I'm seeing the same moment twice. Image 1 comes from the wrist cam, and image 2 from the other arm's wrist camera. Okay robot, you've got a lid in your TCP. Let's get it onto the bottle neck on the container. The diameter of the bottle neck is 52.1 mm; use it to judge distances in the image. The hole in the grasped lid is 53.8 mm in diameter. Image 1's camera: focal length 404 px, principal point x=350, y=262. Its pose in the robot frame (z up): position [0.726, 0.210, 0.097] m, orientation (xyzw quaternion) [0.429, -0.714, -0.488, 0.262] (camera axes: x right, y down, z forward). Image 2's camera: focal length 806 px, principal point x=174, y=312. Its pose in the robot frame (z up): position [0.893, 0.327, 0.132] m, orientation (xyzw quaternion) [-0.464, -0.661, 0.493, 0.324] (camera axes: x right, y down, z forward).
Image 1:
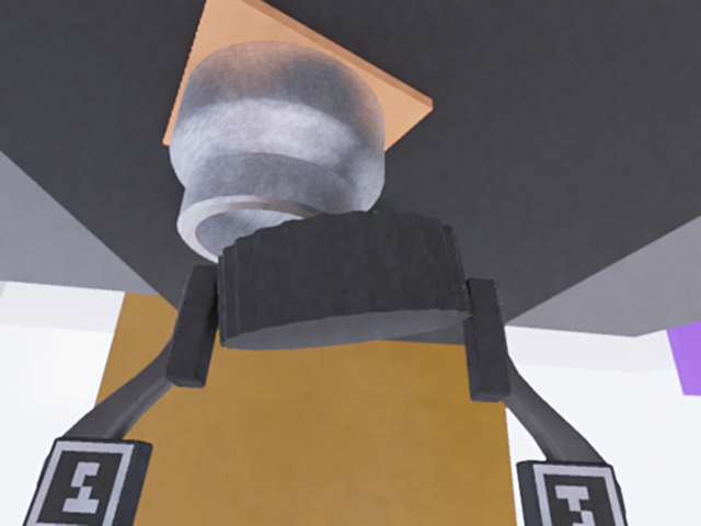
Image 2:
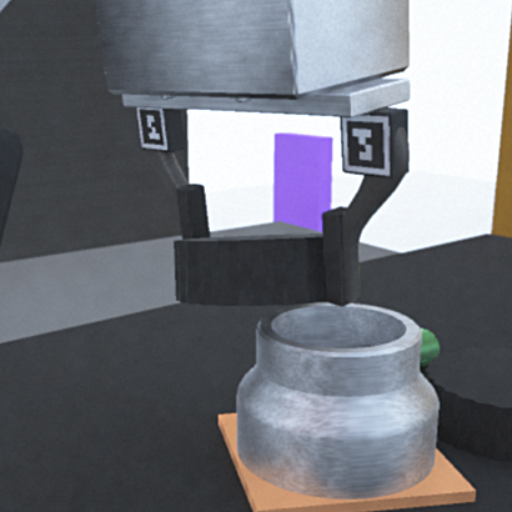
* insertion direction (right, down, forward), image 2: [0.03, 0.95, 0.30]
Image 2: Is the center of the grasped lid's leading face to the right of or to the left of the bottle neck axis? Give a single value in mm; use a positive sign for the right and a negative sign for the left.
-23
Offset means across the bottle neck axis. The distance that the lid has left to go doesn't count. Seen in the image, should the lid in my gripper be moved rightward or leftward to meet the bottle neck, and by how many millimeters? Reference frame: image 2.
Rightward, 23 mm
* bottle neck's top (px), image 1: x=271, y=246
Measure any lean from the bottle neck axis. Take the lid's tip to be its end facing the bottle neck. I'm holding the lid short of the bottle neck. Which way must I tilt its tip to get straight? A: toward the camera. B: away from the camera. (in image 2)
B
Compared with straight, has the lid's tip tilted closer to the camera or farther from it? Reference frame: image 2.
Closer to the camera.
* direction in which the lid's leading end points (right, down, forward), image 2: [0.04, 0.99, 0.11]
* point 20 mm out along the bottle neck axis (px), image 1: x=262, y=312
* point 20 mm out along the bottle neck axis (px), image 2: x=339, y=265
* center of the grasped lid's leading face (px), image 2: x=266, y=296
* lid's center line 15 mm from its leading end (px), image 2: x=264, y=250
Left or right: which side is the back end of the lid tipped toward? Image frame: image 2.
Left
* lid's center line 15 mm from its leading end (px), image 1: x=345, y=315
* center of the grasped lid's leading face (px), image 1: x=338, y=258
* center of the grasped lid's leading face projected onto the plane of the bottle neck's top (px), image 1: x=340, y=230
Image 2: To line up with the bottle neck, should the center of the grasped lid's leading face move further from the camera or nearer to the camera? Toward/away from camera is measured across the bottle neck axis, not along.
nearer
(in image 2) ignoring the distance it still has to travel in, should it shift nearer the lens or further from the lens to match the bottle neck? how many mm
nearer the lens, 5 mm
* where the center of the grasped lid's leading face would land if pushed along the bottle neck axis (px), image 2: x=265, y=319
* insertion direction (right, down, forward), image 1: [0.04, -0.92, 0.39]
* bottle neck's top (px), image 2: x=337, y=325
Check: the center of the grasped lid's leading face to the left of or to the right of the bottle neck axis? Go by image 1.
right
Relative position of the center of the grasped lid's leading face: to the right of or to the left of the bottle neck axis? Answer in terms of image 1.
right
